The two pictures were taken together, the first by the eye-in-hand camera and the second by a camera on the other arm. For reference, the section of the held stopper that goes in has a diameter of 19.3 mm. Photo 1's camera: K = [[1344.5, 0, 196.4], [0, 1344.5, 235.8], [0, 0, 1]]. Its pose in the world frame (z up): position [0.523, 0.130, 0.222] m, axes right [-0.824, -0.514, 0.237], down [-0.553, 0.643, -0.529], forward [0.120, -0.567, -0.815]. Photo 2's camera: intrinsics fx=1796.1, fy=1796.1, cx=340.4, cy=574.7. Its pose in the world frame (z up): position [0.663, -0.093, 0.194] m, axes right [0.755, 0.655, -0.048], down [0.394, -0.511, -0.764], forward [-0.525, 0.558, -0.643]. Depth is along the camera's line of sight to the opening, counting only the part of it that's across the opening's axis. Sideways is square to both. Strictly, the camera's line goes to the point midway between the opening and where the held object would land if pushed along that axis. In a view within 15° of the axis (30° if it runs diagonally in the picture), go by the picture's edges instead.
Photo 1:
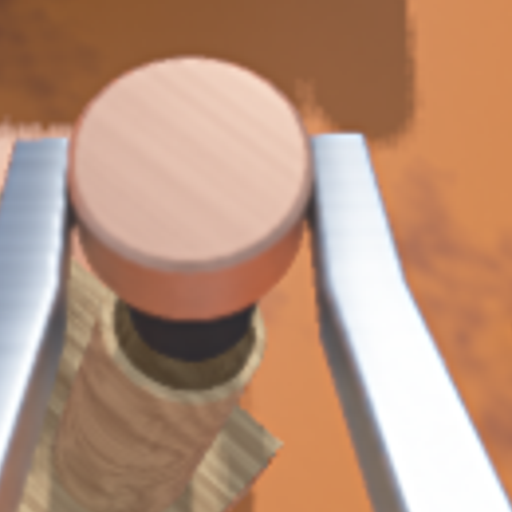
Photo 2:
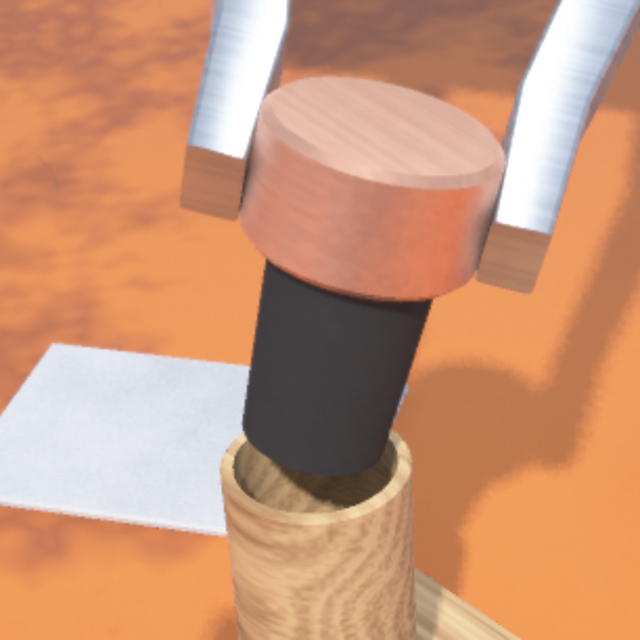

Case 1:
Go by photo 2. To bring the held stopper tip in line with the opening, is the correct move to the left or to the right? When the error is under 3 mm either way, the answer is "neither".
neither
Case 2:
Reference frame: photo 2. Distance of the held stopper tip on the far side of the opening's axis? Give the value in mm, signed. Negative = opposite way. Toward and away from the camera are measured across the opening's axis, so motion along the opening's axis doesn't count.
-1
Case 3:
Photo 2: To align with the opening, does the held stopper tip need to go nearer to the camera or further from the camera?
further
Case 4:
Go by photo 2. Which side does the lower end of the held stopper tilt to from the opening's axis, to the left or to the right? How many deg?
left, 14.9°
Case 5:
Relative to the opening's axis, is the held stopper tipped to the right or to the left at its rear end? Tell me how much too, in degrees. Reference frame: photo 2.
right, 14.9°
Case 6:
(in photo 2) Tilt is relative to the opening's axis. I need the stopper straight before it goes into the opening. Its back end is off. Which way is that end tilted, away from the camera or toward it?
Away from the camera.
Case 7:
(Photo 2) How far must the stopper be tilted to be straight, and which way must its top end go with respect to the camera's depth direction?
3.8 degrees, top end toward the camera
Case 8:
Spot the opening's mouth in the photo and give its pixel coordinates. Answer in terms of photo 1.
(184, 324)
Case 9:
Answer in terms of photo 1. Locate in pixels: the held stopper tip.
(191, 302)
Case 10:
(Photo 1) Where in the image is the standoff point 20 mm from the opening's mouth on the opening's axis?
(221, 249)
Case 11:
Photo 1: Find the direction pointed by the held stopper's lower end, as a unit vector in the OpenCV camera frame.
[0.00, 0.44, 0.90]
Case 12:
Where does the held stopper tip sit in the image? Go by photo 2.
(313, 435)
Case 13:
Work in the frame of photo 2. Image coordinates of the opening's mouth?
(315, 462)
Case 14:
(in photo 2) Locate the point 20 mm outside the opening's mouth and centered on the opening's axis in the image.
(305, 322)
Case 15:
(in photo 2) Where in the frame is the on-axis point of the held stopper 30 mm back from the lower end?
(366, 206)
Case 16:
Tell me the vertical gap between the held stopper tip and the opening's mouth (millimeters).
5 mm
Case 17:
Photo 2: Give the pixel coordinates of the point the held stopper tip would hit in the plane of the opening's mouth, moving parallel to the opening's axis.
(315, 467)
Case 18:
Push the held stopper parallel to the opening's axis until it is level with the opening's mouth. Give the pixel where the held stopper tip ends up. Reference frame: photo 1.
(183, 318)
